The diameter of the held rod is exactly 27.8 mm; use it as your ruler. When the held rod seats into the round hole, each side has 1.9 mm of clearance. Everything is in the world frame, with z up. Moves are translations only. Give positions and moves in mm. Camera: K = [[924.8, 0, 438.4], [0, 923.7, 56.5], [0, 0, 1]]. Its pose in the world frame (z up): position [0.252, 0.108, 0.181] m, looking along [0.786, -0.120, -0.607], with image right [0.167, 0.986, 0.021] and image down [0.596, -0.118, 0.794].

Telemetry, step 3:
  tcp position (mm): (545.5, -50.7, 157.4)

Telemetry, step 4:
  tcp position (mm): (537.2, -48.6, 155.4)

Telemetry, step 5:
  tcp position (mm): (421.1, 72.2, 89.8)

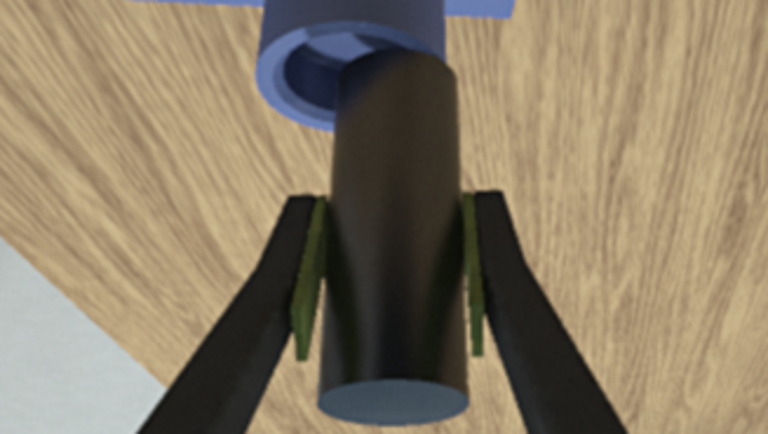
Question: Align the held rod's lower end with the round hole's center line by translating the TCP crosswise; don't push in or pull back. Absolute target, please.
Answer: (418.4, 62.2, 89.8)
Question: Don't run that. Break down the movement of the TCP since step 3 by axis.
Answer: (-124.4, 122.9, -67.6)
